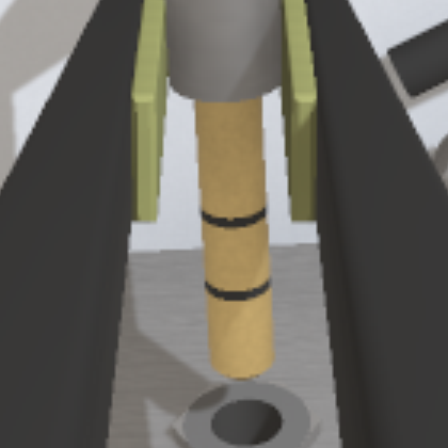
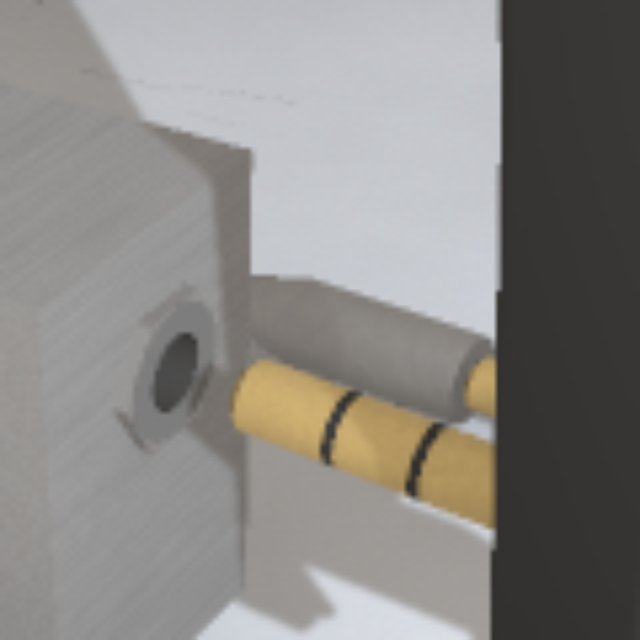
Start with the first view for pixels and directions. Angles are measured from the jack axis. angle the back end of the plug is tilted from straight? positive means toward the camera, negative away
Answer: -2°

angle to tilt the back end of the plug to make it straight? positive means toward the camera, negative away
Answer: +2°

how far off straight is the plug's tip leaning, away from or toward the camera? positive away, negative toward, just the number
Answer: -2°
